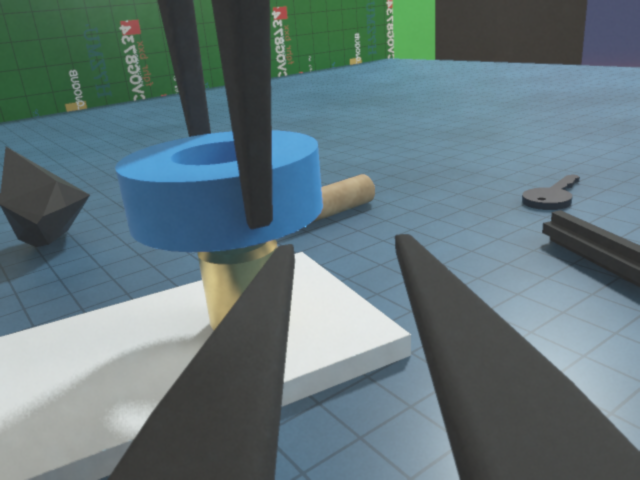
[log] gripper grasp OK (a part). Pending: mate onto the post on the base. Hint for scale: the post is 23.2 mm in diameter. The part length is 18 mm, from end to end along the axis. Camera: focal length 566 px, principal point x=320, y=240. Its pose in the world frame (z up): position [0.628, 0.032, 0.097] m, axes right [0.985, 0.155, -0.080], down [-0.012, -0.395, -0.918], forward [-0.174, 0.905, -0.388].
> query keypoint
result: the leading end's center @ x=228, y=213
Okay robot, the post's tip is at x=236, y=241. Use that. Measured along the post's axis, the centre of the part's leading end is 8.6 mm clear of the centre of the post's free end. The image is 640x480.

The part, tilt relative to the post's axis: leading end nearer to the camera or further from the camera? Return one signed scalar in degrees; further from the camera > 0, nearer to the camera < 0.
0
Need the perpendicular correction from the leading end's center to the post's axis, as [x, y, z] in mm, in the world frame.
[1.3, -0.1, 0.0]
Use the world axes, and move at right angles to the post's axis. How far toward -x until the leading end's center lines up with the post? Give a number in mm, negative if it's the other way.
-1
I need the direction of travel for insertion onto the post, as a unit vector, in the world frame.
[0.00, 0.00, -1.00]
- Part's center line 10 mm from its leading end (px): x=222, y=179
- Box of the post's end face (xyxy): [203, 228, 269, 254]
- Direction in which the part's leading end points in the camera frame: [0.08, 0.92, 0.38]
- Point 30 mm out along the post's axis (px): x=221, y=139
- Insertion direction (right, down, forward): [0.08, 0.92, 0.39]
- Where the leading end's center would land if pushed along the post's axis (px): x=232, y=240
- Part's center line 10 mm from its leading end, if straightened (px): x=222, y=179
